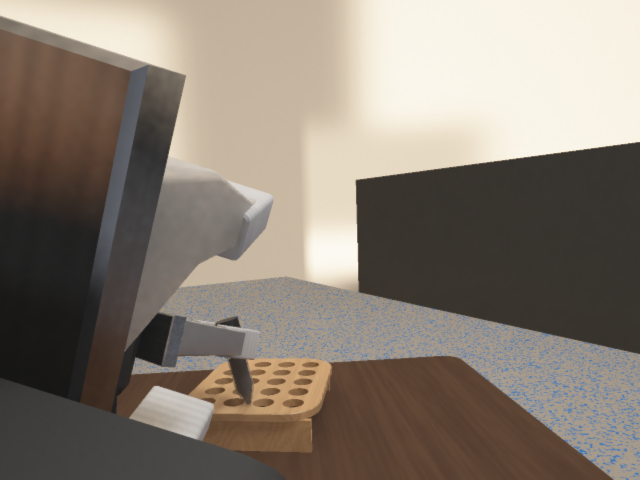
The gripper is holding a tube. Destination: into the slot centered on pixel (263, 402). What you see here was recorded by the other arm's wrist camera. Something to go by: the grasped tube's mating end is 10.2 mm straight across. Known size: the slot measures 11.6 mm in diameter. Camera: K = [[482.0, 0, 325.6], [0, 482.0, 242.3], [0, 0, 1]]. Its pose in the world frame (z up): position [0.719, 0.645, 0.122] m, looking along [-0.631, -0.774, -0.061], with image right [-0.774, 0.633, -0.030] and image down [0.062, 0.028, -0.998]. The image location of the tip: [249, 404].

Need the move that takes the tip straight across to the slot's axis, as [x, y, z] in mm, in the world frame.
[-7.6, 1.9, 0.0]

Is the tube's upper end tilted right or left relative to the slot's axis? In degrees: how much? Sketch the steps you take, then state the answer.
Tip at [249, 404]
30 mm back along its center line: [234, 350]
If it were straight, that would be at [247, 349]
The difference has a component of 12.3 px left
At about 1.91 px/mm, that's 12.3 / 1.91 = 6.4 mm
Its upper end leans asin(6.4 / 30) = 12° that way, so its tip points right
Answer: 12° left

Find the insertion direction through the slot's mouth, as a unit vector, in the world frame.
[0.00, 0.00, -1.00]

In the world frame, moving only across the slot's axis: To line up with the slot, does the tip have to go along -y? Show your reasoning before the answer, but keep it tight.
Move right ≈ 7.6 mm, along [-0.86, 0.50, 0.00]
Move farther from the camera ≈ 2.2 mm, along [-0.50, -0.86, 0.00]
y: 7.6 × 0.5 + 2.2 × -0.86 = 1.9 mm
Answer: no

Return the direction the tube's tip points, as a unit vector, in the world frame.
[-0.16, 0.16, -0.97]

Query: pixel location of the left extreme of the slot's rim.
[252, 403]

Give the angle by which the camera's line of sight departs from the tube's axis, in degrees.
73

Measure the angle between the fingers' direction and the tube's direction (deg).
65

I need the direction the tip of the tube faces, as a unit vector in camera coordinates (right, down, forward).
[0.25, 0.97, 0.03]

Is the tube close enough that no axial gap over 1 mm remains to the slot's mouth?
yes

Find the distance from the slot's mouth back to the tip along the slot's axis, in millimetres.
0.4

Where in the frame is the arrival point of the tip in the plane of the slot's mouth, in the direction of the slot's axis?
[249, 405]
